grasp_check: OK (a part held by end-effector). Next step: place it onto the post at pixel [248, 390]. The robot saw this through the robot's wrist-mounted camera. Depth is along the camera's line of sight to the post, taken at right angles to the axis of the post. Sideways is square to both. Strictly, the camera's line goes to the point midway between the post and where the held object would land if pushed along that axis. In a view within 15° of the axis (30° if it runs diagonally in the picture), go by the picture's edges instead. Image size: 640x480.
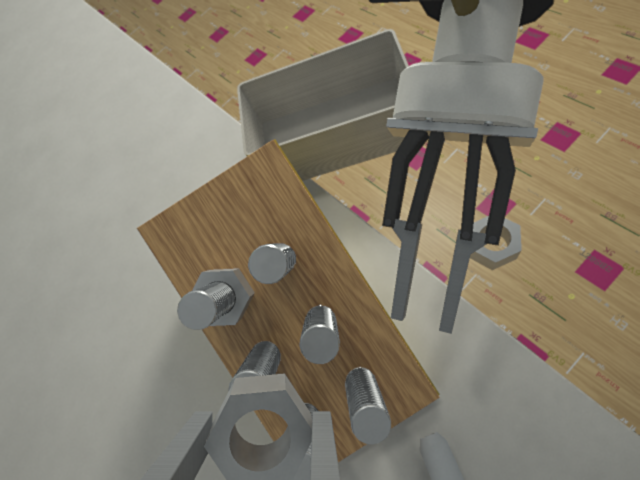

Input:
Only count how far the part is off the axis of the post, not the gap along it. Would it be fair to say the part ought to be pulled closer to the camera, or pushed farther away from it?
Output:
pushed
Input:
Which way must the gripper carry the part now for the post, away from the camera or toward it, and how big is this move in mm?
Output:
Away from the camera, 12.9 mm.
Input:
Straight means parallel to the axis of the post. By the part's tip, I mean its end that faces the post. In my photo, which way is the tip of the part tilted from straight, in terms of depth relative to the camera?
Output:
Away from the camera
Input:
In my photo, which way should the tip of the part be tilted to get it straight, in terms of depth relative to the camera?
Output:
Toward the camera
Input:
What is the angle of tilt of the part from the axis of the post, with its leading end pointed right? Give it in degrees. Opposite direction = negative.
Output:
-6
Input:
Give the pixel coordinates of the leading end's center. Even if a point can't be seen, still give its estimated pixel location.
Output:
[262, 417]
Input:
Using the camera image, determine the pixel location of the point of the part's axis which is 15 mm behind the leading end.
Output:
[260, 433]
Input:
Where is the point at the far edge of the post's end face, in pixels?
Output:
[240, 407]
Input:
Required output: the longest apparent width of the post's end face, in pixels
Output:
37 px
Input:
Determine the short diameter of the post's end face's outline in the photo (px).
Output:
37 px
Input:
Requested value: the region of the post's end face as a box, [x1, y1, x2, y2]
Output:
[229, 372, 266, 409]
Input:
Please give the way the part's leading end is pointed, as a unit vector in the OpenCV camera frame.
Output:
[-0.11, 0.02, 0.99]
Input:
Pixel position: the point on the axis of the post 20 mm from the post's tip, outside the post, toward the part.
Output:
[240, 405]
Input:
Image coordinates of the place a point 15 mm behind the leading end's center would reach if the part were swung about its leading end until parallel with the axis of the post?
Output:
[256, 434]
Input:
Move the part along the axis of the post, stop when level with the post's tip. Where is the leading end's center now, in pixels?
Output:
[275, 378]
